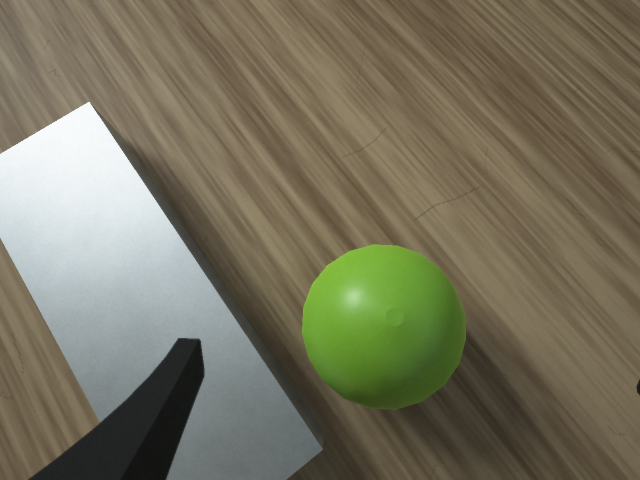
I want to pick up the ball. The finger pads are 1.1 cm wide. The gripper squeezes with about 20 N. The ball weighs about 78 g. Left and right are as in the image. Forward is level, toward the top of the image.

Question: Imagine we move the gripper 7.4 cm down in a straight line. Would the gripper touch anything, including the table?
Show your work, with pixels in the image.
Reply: Path of the gripper's tip: [420, 363] to [379, 358]
Height above the table: 9.4 cm to 2.0 cm
After 5.9 cm, a finger hits the solid steel block at [235, 367].
Answer: Yes.
